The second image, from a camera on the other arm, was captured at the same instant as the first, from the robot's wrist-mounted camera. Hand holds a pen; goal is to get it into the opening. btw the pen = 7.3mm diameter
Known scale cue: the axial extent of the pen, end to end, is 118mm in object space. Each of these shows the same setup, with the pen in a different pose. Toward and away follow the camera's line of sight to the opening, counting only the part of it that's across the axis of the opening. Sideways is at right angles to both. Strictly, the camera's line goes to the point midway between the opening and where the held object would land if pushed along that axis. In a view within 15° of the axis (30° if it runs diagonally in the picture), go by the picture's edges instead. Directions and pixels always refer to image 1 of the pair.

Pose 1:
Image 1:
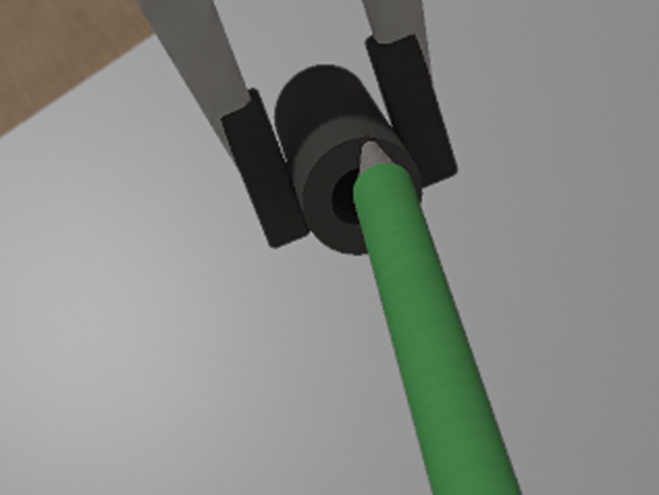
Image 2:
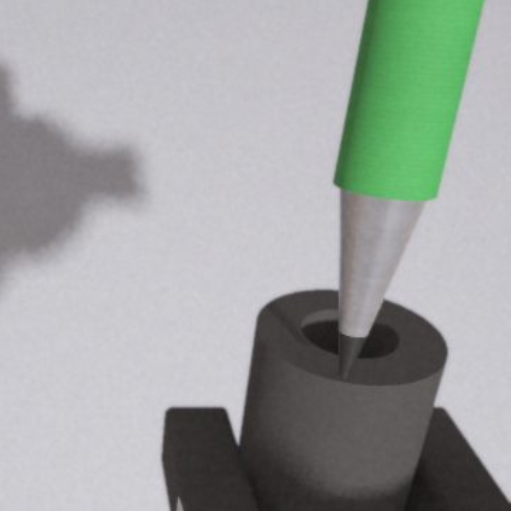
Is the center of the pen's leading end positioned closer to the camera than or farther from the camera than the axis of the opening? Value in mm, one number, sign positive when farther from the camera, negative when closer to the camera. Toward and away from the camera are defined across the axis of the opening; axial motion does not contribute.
-7.4

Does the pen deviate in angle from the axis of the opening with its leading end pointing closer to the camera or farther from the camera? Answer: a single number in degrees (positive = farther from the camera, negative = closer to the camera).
-8
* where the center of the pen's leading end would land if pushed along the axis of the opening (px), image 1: (365, 134)

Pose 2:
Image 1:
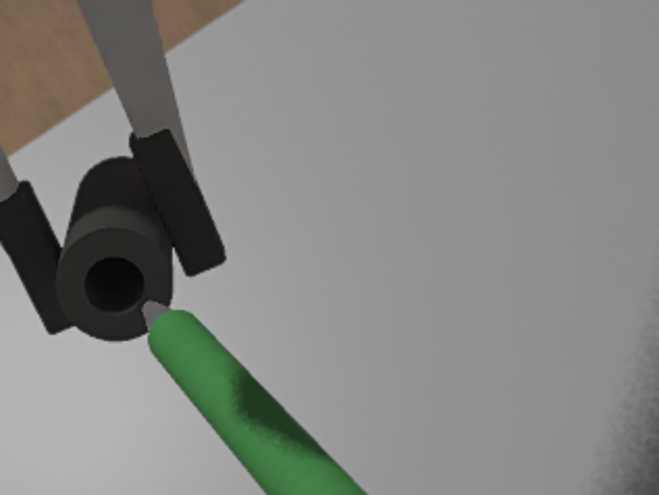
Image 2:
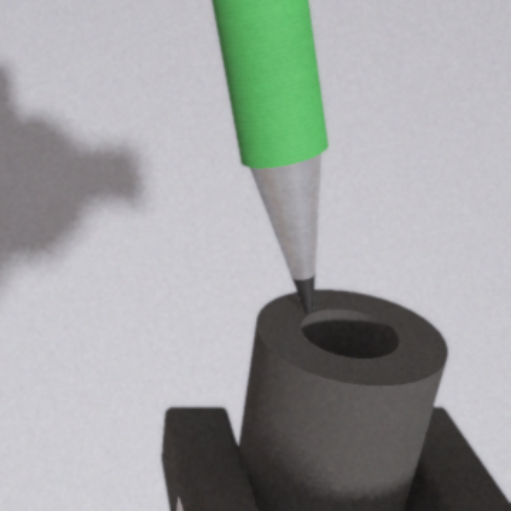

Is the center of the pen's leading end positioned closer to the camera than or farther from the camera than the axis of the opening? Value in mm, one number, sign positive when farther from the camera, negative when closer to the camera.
+1.6
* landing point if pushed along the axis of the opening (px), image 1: (142, 299)

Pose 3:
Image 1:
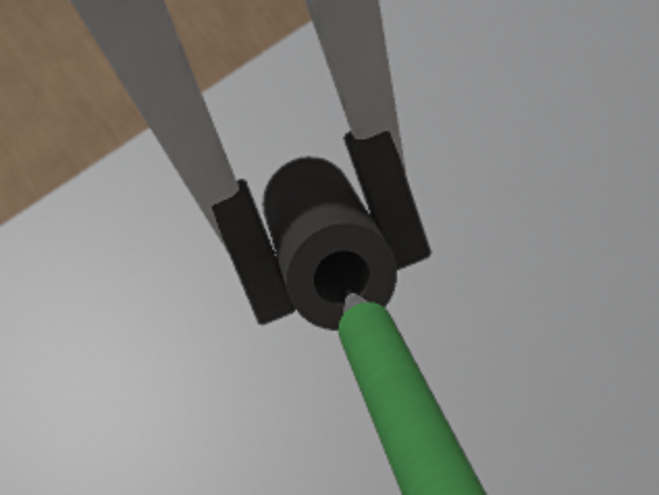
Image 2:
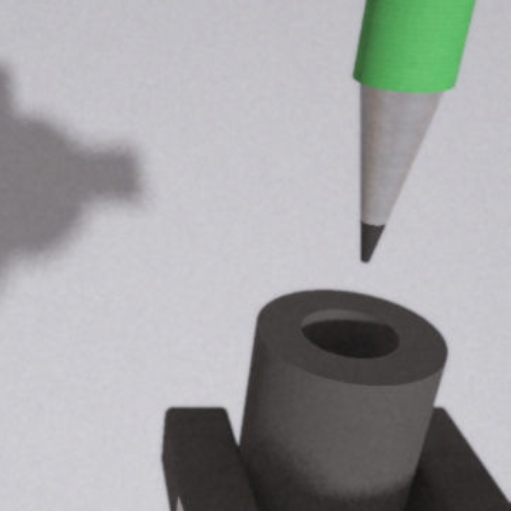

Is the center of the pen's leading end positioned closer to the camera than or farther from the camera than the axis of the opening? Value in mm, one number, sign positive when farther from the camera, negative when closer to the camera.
-0.2

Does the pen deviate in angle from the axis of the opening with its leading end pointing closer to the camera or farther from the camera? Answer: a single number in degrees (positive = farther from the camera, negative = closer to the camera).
0
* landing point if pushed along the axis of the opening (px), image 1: (341, 277)

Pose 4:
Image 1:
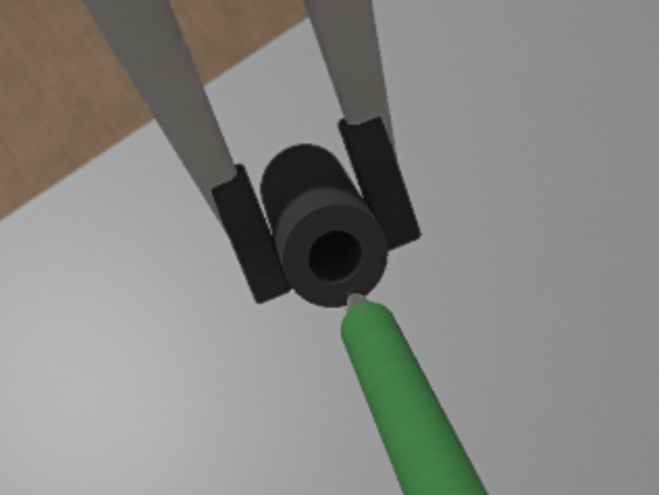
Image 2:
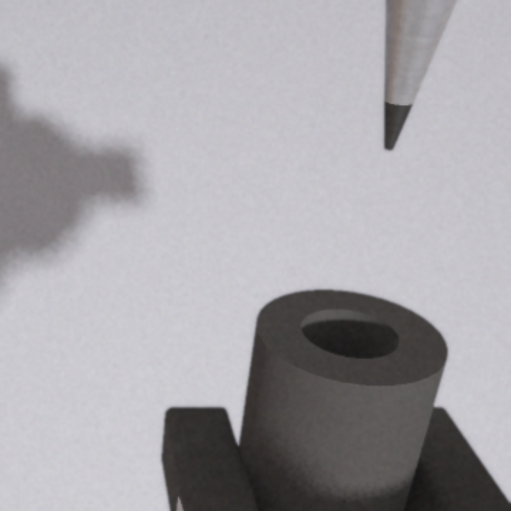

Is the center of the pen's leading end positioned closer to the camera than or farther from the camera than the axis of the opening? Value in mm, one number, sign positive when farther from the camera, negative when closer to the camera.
0.0

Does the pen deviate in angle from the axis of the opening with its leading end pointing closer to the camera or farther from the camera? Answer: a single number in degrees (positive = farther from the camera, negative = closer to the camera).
0
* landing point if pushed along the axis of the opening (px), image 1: (335, 257)

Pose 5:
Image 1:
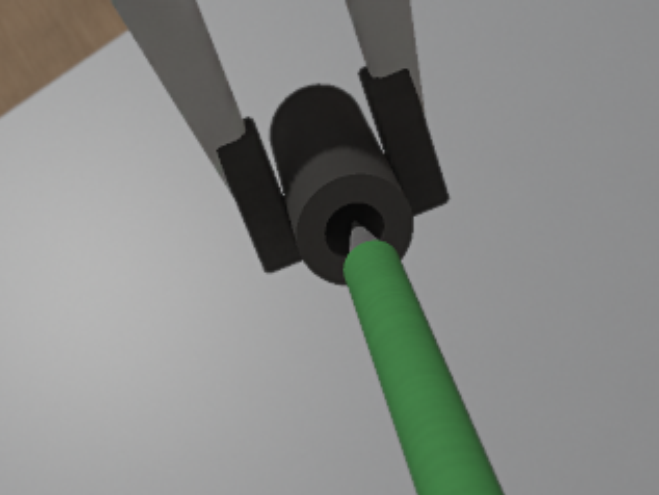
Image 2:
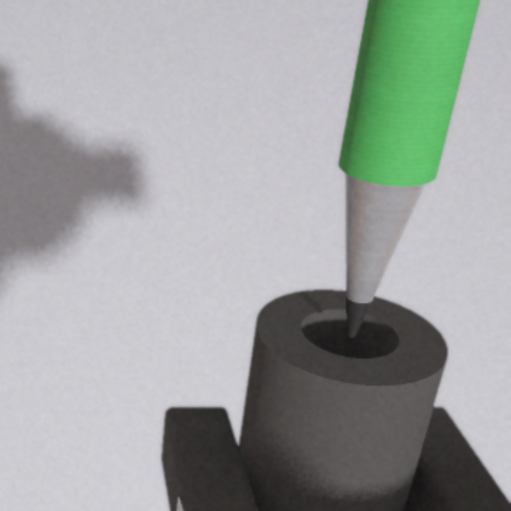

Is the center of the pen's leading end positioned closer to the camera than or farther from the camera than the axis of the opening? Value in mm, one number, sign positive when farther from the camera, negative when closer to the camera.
-1.3

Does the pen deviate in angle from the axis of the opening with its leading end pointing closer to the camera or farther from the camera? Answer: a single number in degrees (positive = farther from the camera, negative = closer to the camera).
0
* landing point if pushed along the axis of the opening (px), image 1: (354, 222)
